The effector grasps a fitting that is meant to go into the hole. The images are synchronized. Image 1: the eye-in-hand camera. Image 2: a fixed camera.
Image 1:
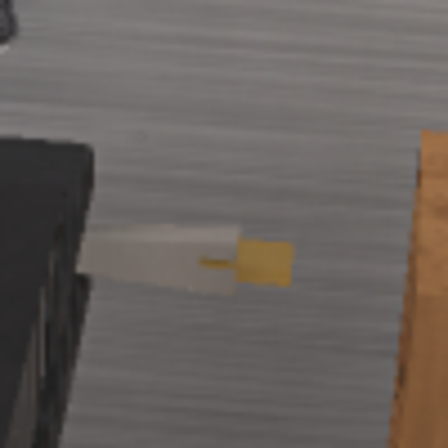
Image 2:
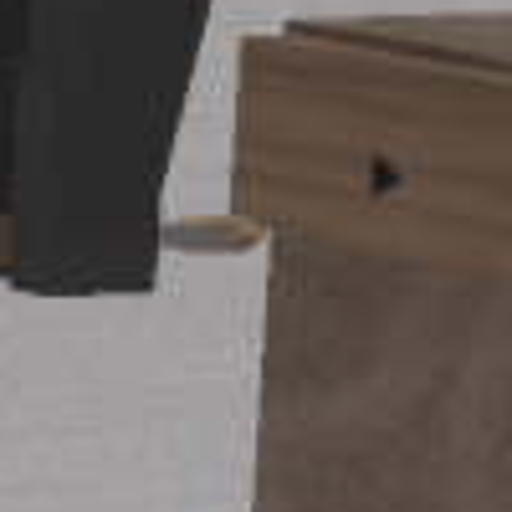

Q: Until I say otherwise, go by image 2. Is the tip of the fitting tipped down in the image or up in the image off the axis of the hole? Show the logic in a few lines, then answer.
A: Tip at (253, 234)
20 mm back along its center line: (82, 237)
If it were straight, that would be at (85, 243)
The difference has a component of 5.6 px up in the image
At about 10.66 px/mm, that's 5.6 / 10.66 = 0.5 mm
Its back end leans asin(0.5 / 20) = 1° that way, so its tip points down in the image
=> down
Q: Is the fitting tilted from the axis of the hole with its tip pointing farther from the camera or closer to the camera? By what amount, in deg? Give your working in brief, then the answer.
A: Tip at (253, 234)
20 mm back along its center line: (82, 237)
If it were straight, that would be at (85, 243)
The difference has a component of 2.7 px farther from the camera
At about 6.94 px/mm, that's 2.7 / 6.94 = 0.4 mm
Its back end leans asin(0.4 / 20) = 1° that way, so its tip points closer to the camera
=> closer, 1°
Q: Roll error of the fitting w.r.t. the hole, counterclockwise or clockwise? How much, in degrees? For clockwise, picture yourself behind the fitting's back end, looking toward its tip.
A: Unclear from this view: somewhere between 2° counterclockwise and 33° counterclockwise. A closer look or another angle would help.
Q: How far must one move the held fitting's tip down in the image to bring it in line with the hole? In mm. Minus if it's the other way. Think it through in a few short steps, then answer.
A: Tip at (253, 234), hole at (382, 176)
Gap along the axis ≈ 9.8 mm
Pushed straight in, it lands at (334, 229)
Its miss has a component of 50.5 px down in the image
Scale that way ≈ 10.47 px/mm
Offset = 50.5 / 10.47 = 4.8 mm
=> -4.8
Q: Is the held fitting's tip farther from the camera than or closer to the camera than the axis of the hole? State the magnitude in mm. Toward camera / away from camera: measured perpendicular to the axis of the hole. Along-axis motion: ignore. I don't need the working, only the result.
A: farther, 7.1 mm
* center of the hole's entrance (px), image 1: (399, 378)
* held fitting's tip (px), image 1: (291, 266)
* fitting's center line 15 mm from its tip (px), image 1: (115, 251)
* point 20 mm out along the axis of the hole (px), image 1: (163, 358)
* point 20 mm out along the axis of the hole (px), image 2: (215, 184)
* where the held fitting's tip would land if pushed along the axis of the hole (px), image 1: (407, 276)
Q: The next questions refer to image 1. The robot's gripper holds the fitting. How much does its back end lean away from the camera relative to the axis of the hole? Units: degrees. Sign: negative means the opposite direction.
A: -2
